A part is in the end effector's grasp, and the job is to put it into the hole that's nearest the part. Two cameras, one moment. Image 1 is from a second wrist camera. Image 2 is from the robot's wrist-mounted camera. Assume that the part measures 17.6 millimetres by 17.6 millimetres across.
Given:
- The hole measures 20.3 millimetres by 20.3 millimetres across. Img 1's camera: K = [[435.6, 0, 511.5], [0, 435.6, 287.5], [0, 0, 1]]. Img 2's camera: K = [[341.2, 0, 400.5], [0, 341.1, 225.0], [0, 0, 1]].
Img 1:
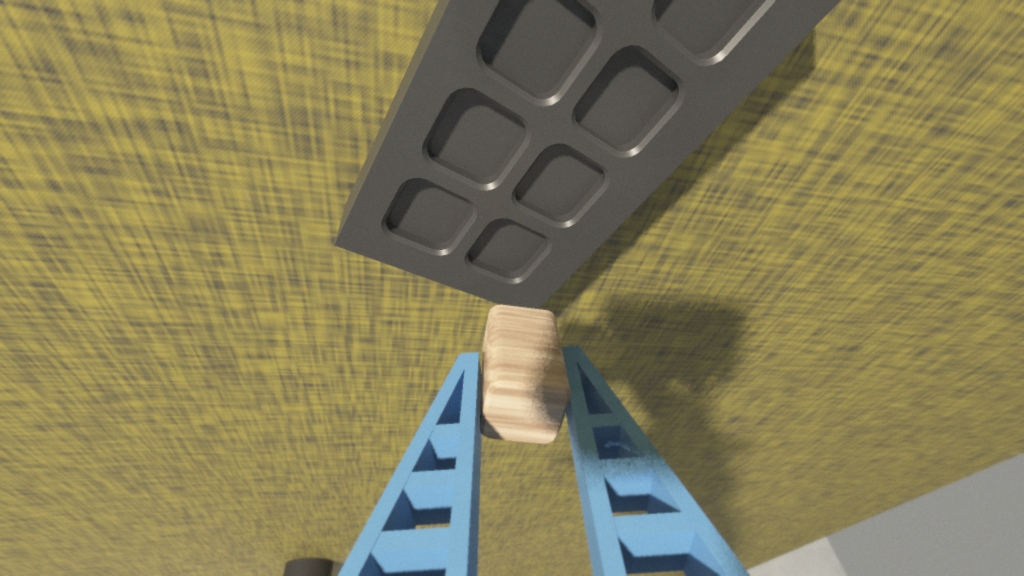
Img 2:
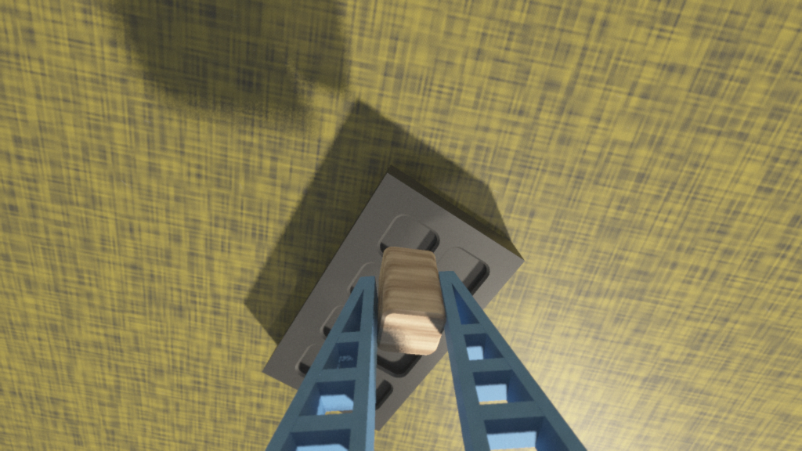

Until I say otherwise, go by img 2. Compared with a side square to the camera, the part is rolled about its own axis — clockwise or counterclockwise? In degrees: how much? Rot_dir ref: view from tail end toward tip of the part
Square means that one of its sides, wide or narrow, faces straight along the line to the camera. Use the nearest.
Clockwise, 13°

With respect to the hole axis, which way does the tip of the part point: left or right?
Left

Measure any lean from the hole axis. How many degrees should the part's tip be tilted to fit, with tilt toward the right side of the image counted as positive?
5°

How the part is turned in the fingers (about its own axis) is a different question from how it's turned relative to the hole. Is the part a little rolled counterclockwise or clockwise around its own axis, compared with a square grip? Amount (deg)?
Clockwise, 13°

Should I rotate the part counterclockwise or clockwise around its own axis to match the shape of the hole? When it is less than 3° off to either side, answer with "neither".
Clockwise

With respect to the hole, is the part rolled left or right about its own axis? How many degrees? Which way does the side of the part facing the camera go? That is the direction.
Left, 23°

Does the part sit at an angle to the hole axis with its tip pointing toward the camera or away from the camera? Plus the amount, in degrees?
Toward, 14°

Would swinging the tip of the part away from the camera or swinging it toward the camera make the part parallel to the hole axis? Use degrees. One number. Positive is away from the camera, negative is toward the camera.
14

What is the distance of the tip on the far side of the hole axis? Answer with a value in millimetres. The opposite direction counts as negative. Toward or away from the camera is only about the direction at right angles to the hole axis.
-3
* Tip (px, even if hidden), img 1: [518, 332]
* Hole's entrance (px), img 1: [508, 253]
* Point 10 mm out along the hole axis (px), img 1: [511, 276]
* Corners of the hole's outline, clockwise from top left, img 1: [497, 216], [554, 243], [517, 284], [462, 263]
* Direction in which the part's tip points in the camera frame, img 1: [-0.03, -0.53, 0.85]
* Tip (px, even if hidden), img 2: [406, 267]
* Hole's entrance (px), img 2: [408, 244]
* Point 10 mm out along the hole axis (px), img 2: [407, 253]
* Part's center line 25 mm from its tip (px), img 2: [409, 324]
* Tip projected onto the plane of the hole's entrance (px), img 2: [408, 237]
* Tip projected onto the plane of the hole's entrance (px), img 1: [508, 260]

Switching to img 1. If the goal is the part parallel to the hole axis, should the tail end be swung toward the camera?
No

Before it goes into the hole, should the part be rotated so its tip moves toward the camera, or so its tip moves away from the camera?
It should be rotated so its tip moves toward the camera.
